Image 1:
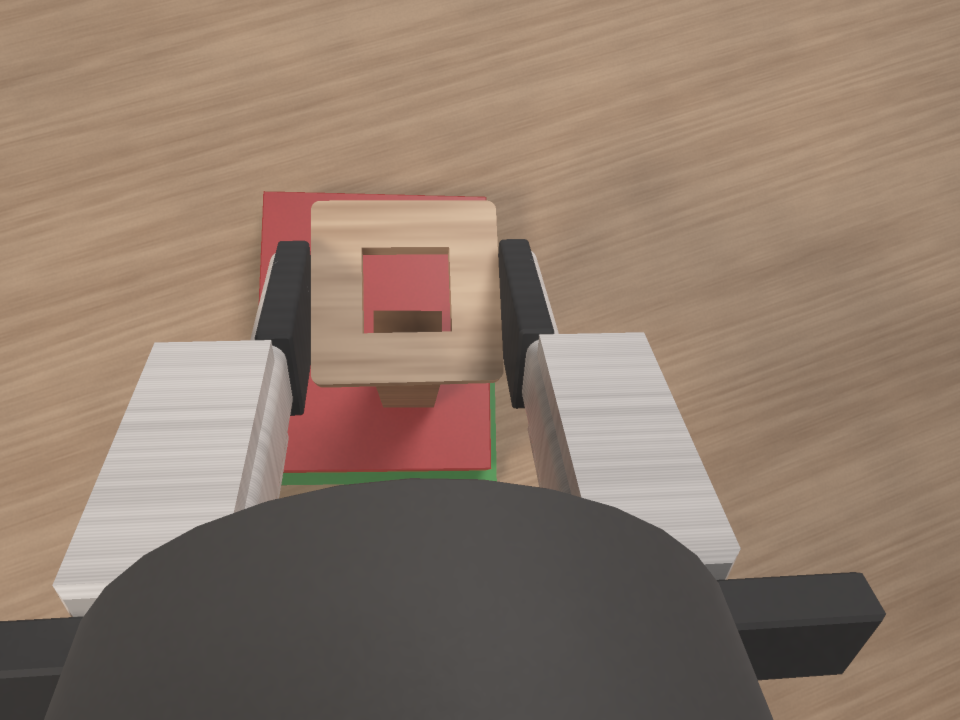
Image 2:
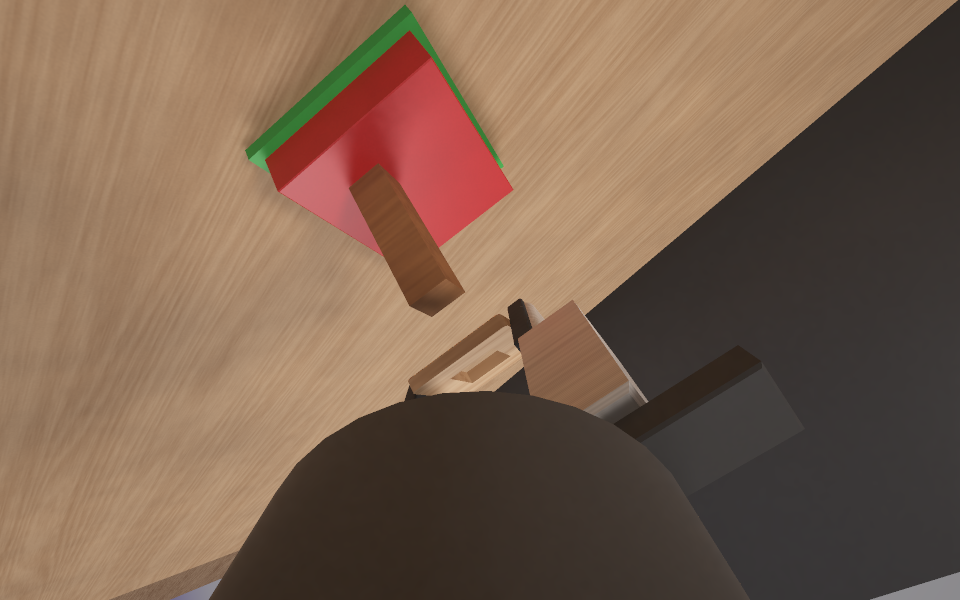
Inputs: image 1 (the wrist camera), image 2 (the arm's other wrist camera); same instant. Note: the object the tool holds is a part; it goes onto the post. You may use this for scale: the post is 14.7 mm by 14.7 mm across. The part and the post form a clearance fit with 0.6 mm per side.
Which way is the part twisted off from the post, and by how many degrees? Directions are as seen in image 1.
Counterclockwise, 1.6°
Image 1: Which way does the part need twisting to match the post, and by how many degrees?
Clockwise, 1.6°
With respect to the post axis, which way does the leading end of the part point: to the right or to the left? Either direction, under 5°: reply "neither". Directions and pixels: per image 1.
neither
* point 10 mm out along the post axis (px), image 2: x=452, y=323
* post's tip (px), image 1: x=407, y=343
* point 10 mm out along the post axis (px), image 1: x=407, y=333
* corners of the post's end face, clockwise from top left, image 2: x=409, y=306, x=445, y=278, x=465, y=292, x=431, y=317
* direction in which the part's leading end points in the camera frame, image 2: [-0.47, -0.77, 0.43]
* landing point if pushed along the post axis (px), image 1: x=407, y=322
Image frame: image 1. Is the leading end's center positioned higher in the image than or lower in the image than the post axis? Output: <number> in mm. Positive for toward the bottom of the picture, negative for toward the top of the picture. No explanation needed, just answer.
-4.7
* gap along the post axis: 21.8 mm
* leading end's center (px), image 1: x=406, y=295
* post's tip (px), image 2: x=438, y=298
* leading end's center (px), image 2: x=475, y=355
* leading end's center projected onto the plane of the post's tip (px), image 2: x=445, y=302
